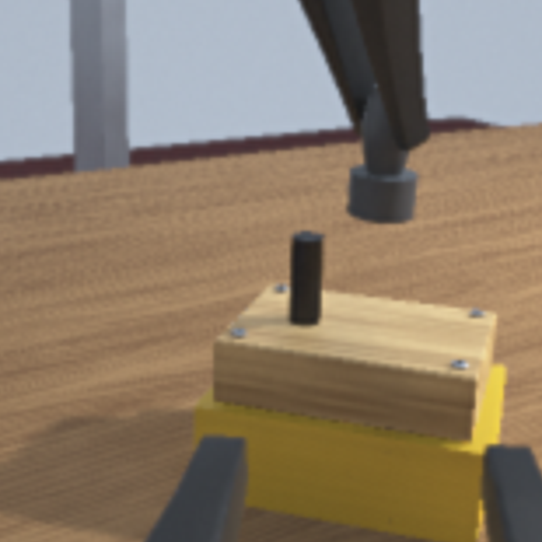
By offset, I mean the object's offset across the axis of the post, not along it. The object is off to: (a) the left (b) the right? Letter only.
b
